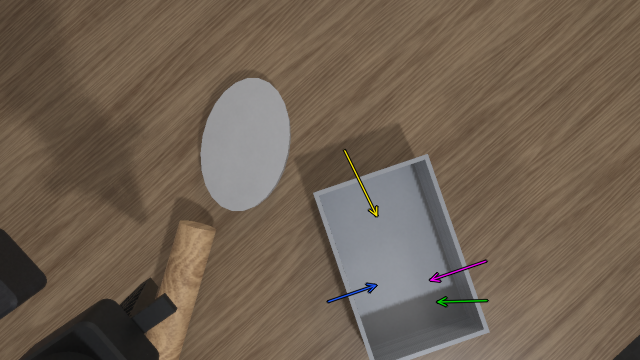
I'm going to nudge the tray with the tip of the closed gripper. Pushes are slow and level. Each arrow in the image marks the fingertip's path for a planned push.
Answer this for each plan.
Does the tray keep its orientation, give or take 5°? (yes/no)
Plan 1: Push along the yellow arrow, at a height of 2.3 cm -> yes
